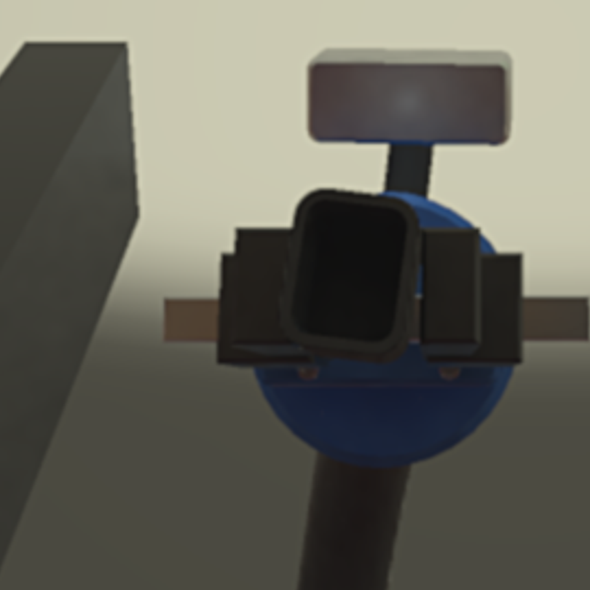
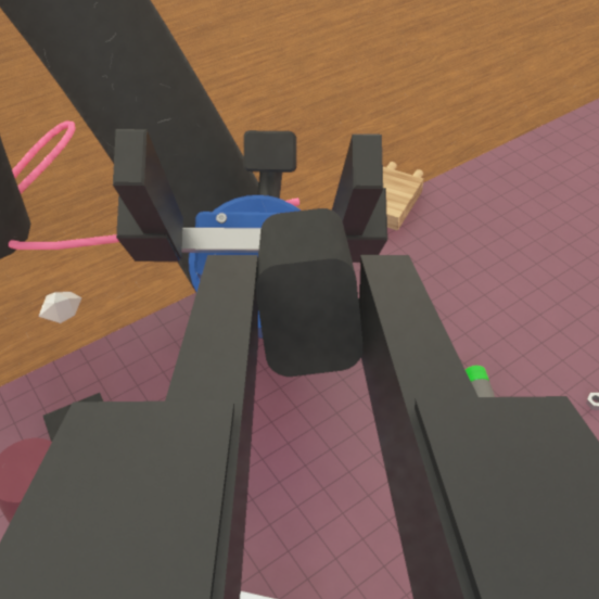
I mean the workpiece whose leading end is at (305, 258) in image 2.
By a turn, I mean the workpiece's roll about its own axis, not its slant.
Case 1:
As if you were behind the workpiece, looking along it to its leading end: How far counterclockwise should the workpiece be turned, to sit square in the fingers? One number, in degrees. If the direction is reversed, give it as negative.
-7

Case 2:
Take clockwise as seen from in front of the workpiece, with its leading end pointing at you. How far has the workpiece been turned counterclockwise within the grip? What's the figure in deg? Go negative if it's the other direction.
-7

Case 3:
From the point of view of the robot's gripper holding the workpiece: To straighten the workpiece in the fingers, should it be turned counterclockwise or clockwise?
Clockwise
